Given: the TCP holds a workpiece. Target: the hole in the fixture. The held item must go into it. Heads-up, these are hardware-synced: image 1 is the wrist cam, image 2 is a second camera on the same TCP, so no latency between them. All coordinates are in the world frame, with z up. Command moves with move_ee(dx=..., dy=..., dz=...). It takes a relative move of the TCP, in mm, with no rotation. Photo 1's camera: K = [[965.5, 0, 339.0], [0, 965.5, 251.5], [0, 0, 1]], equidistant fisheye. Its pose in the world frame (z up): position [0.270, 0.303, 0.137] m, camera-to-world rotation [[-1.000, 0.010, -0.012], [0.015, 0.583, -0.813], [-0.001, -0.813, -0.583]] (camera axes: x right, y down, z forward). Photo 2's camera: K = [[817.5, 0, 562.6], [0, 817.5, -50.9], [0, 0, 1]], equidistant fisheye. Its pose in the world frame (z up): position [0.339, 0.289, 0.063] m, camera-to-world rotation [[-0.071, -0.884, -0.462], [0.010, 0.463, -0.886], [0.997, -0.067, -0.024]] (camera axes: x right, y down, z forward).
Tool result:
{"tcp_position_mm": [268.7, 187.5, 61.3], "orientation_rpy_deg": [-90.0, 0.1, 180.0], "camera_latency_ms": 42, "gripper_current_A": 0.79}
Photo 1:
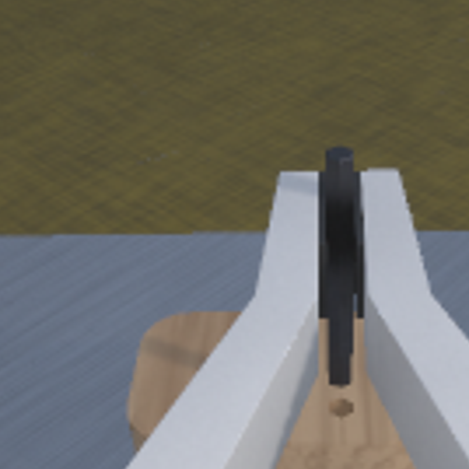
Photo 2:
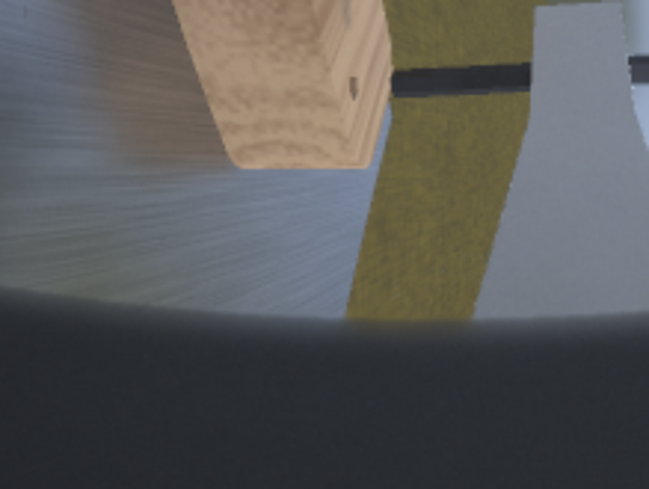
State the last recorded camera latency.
42 ms

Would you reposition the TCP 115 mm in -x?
move_ee(dx=-115.0, dy=0.0, dz=0.0)
